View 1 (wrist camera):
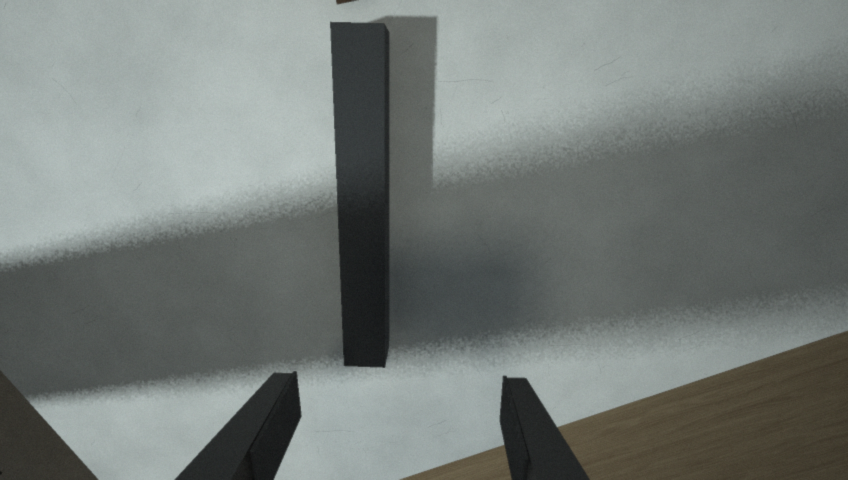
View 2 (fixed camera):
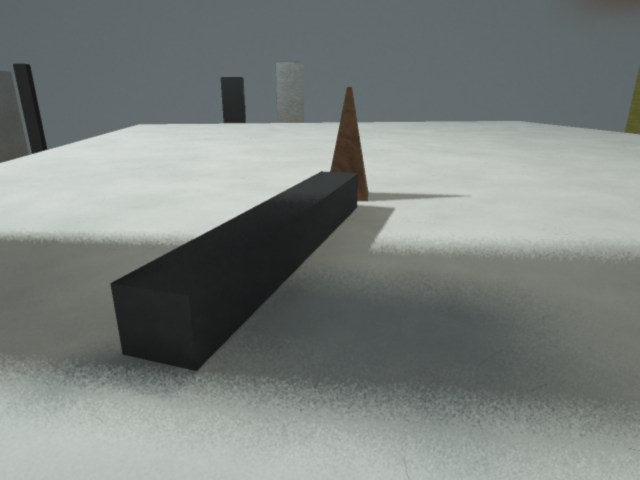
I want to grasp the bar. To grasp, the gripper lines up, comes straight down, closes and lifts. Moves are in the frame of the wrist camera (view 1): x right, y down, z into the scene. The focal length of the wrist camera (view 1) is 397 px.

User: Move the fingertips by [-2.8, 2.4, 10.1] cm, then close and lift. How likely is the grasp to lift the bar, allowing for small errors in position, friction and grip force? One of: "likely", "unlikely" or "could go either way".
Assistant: could go either way
